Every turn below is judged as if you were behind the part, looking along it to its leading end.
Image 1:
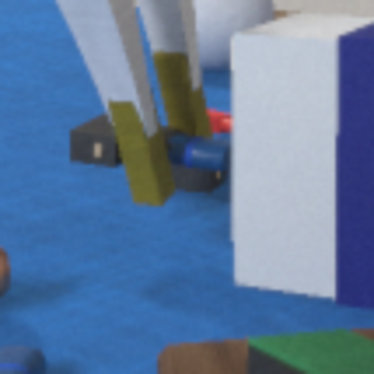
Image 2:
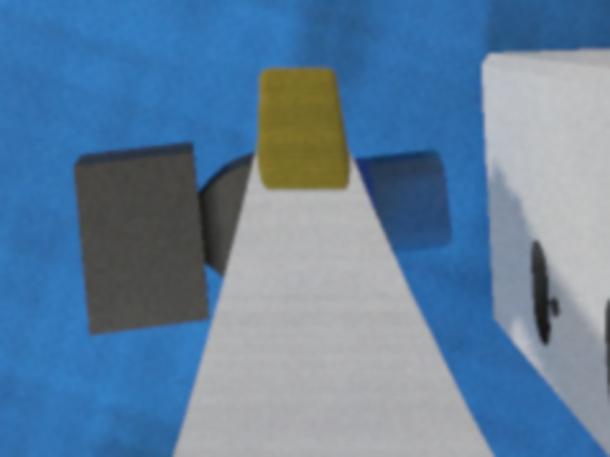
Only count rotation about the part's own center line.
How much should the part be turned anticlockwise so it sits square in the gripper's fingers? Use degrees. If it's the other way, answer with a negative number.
-17
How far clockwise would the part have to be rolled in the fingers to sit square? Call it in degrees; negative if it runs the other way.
17
